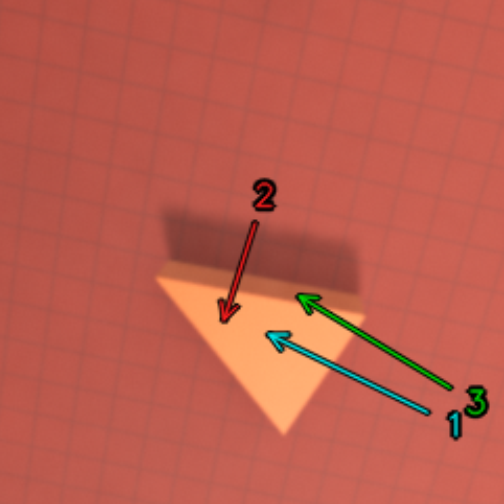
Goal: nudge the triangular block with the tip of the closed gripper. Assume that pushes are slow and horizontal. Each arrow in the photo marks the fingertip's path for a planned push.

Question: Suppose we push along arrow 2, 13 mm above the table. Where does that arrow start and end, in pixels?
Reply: From [255, 223] to [224, 319]

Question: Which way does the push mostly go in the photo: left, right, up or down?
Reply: down

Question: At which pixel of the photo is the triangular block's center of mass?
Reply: [270, 332]

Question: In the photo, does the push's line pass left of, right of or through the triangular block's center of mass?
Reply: Left of it

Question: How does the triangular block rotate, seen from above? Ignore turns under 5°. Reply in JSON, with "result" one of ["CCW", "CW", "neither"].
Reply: {"result": "CCW"}
